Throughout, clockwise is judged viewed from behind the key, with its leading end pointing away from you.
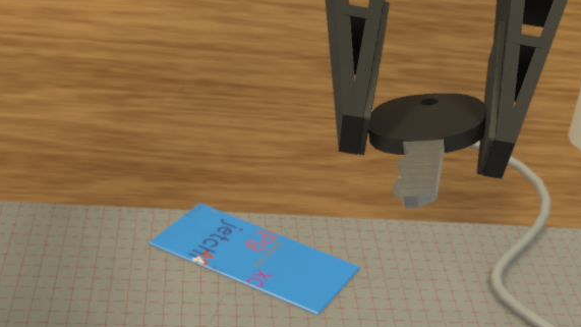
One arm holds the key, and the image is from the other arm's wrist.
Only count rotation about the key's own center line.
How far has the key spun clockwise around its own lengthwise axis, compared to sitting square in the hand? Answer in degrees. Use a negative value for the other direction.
+14.9
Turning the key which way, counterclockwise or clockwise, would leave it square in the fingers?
Counterclockwise
